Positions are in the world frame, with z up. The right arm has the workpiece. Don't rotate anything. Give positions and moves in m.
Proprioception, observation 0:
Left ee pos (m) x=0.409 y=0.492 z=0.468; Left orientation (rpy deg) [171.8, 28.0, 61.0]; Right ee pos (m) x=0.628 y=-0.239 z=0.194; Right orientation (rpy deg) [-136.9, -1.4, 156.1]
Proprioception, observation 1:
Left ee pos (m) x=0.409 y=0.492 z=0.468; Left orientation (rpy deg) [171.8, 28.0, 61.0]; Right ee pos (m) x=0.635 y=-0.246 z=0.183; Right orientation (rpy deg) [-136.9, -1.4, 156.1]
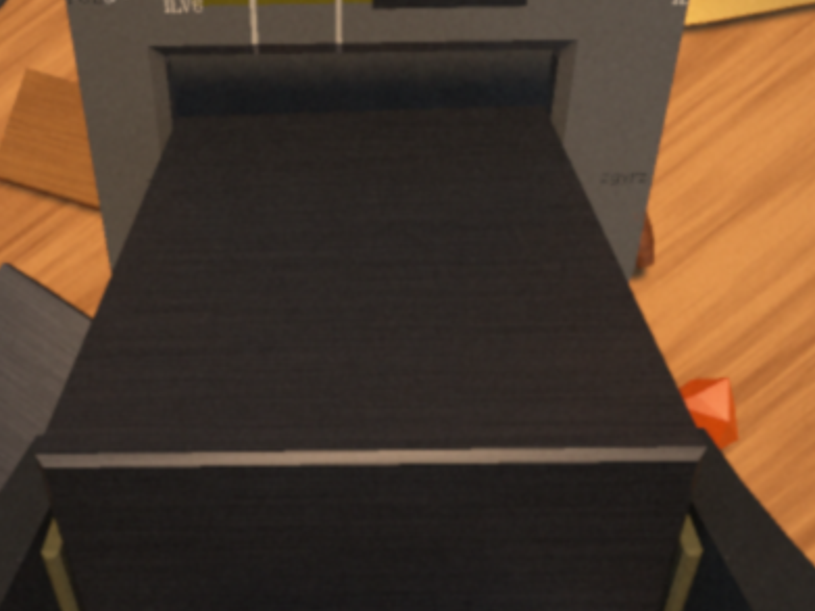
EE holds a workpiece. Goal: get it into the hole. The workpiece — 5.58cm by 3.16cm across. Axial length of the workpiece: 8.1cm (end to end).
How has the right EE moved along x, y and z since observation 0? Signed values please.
x=0.007 y=-0.007 z=-0.011
